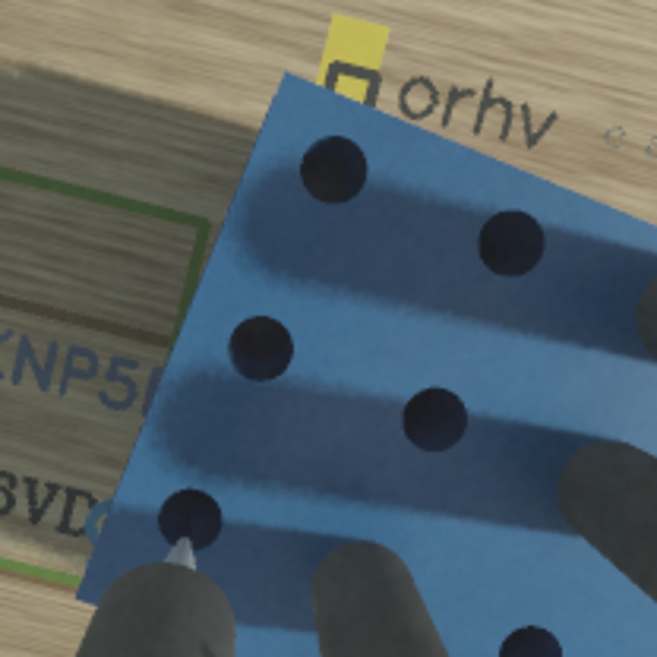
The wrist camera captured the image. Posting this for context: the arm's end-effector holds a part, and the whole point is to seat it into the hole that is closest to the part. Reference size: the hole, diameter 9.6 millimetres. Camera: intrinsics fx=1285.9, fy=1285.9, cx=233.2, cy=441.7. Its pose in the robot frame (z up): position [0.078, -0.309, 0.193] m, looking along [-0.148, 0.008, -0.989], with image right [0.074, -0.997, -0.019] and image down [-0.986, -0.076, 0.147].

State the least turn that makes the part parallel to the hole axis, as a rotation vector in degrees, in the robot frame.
[0, 0, 0]
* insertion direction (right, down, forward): [0.02, -0.15, 0.99]
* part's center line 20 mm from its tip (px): x=175, y=580
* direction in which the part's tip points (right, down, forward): [0.01, -0.15, 0.99]

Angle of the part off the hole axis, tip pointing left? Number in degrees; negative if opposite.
0

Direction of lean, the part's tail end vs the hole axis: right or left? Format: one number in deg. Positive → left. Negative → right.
0

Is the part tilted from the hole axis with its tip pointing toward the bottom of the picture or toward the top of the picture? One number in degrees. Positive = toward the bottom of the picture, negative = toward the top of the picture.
0

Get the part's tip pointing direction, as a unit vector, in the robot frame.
[0.00, 0.01, -1.00]
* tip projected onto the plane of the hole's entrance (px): x=190, y=521

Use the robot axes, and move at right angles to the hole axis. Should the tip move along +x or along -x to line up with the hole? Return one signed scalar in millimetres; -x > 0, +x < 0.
-0.2
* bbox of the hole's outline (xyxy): [158, 488, 222, 551]
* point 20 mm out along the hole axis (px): x=182, y=551

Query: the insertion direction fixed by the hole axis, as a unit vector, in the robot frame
[0.00, 0.00, -1.00]
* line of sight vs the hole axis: 12 degrees
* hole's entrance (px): x=190, y=520

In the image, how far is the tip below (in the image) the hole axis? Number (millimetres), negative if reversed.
0.2
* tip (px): x=184, y=543
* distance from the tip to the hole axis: 0.2 mm
